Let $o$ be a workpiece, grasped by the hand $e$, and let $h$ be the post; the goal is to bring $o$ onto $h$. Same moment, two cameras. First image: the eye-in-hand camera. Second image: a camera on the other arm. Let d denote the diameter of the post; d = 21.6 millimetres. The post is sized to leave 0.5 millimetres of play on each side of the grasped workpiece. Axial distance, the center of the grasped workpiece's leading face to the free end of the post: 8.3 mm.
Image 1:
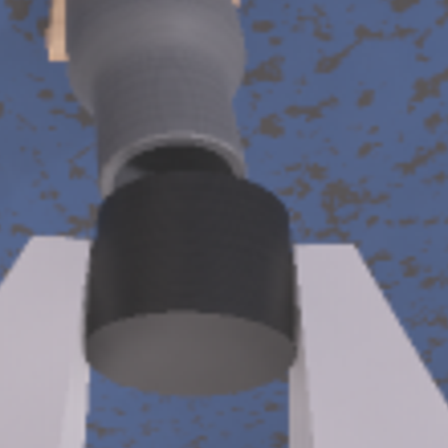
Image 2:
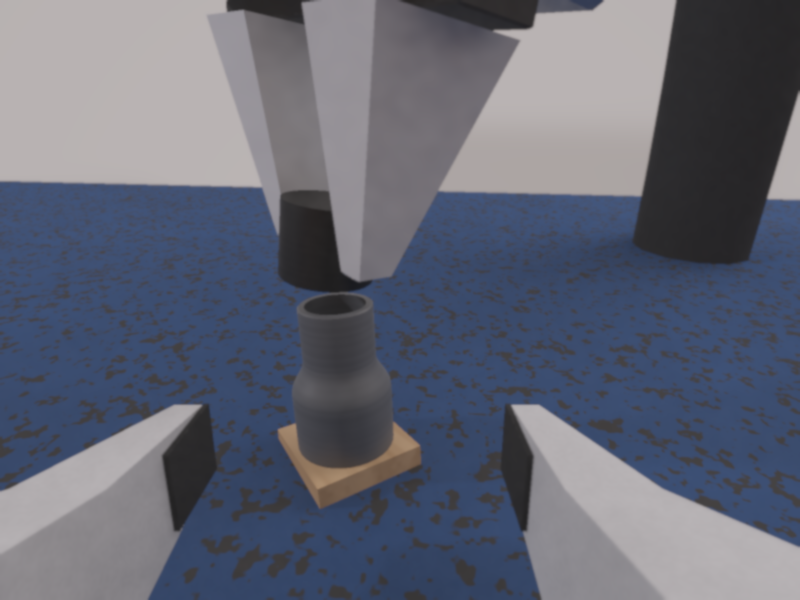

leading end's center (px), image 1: (193, 223)
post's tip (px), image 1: (173, 184)
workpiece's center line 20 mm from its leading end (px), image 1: (189, 350)
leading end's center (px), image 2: (326, 275)
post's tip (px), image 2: (335, 304)
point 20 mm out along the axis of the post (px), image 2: (329, 234)
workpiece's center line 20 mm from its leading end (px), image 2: (331, 204)
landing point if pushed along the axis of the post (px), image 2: (328, 303)
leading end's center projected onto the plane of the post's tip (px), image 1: (186, 179)

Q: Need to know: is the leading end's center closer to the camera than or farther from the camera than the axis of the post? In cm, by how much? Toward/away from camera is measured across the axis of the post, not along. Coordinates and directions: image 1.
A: closer, 0.1 cm

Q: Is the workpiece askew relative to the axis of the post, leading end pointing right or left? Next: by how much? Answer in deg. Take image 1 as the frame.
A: right, 8°

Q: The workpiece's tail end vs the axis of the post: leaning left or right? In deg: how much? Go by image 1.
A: left, 8°

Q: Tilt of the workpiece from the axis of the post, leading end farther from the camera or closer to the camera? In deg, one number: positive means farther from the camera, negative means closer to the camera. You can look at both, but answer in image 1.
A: -4

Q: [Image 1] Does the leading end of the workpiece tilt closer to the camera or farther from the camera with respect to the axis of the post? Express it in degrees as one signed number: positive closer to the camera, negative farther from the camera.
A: +4

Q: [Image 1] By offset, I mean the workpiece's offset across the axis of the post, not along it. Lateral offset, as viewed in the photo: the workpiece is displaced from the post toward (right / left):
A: Right

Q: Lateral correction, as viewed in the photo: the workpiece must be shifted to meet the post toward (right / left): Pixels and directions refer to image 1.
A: Left

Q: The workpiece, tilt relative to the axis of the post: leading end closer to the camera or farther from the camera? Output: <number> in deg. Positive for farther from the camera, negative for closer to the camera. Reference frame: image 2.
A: +4

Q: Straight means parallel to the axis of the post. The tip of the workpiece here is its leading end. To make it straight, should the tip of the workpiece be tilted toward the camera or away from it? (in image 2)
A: The tip should be tilted 4° toward the camera.

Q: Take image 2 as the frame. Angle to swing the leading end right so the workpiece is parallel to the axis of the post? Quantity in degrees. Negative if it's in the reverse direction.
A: +8

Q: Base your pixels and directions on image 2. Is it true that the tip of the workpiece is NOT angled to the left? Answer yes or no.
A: no
